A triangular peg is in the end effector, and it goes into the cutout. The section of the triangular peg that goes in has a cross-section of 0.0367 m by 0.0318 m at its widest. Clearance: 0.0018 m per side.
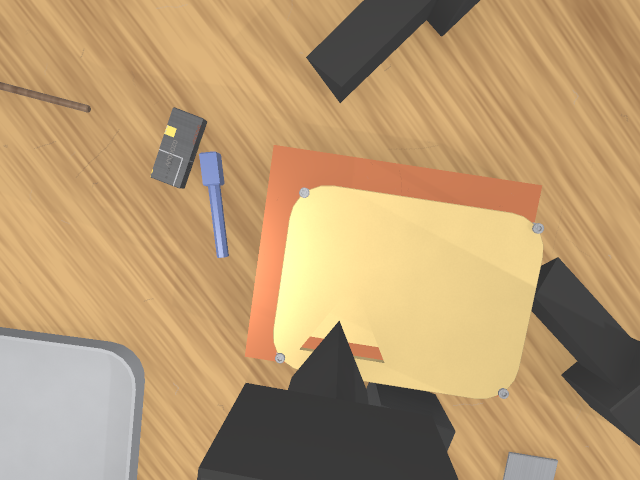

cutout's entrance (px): (345, 332)
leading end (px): (332, 362)
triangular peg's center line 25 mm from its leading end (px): (330, 387)
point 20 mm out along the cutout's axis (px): (347, 347)
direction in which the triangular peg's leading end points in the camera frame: [0.06, -0.09, 0.99]
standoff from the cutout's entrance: 7 mm
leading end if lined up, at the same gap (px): (346, 337)
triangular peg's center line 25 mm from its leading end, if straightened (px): (332, 388)
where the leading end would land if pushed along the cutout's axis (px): (332, 357)

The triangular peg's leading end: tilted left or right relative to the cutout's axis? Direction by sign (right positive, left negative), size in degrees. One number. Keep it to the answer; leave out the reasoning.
2

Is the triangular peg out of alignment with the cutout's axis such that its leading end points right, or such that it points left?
right

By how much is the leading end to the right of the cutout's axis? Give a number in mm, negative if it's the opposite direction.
-7

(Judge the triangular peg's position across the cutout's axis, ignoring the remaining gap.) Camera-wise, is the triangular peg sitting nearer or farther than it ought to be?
farther

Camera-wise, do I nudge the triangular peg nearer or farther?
nearer

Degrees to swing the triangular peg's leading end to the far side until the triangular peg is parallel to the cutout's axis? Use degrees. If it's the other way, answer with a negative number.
0
